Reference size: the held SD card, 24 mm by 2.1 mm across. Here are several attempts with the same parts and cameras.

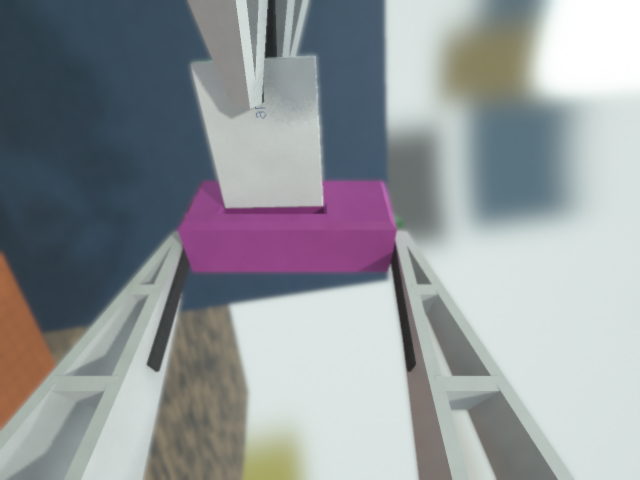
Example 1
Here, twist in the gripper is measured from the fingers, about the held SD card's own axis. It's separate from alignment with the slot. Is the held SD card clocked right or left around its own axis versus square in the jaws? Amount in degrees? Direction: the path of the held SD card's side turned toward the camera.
Right, 25°

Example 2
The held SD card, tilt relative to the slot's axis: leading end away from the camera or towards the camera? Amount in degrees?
Towards, 7°
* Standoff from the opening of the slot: 1 mm

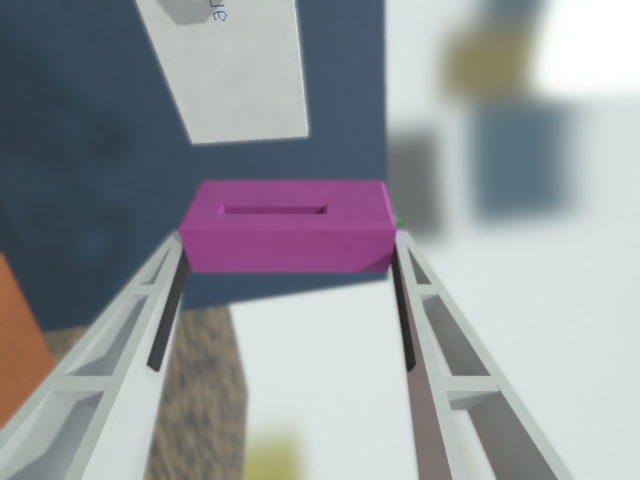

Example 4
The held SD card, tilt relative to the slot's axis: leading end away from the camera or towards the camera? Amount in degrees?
Away, 5°
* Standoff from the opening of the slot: 19 mm

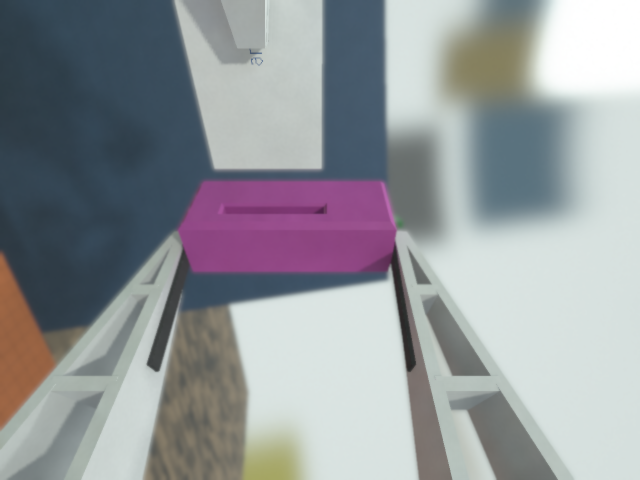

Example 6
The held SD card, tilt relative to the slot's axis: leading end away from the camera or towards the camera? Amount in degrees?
0°
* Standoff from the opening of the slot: 11 mm

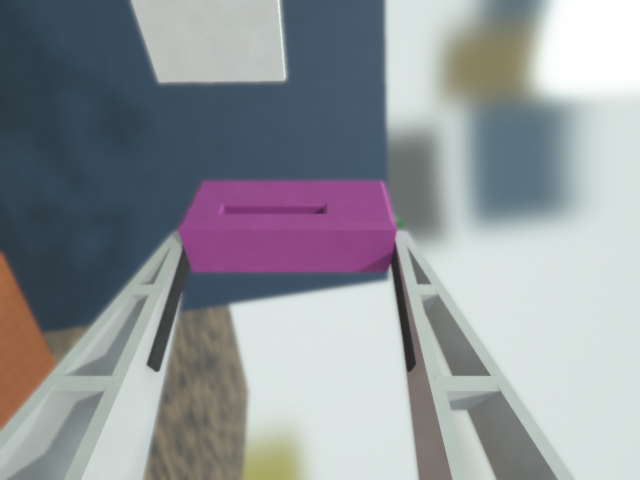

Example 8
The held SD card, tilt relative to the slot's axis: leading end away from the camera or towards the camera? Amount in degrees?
Away, 1°
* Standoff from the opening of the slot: 30 mm
